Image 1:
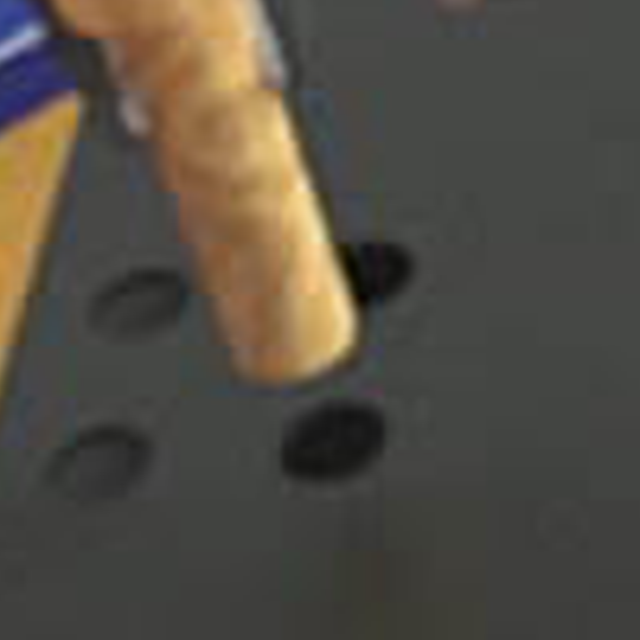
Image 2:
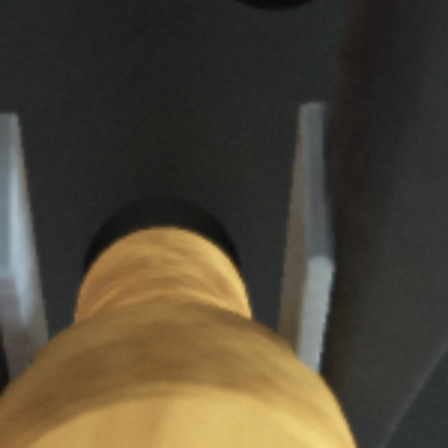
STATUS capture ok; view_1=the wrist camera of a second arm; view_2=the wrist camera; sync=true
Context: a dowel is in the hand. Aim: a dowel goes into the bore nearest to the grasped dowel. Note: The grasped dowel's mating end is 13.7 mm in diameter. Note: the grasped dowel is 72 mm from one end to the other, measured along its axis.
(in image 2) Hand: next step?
It's lined up and straight, so guide it straight in.
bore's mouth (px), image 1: [331, 441]
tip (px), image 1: [298, 350]
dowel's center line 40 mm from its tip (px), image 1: [195, 67]
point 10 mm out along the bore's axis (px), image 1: [309, 380]
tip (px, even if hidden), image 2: [162, 315]
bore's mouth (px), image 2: [161, 281]
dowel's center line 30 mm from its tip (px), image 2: [163, 404]
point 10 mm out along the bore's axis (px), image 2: [161, 303]
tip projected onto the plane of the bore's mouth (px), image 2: [161, 281]
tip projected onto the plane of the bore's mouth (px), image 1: [331, 441]
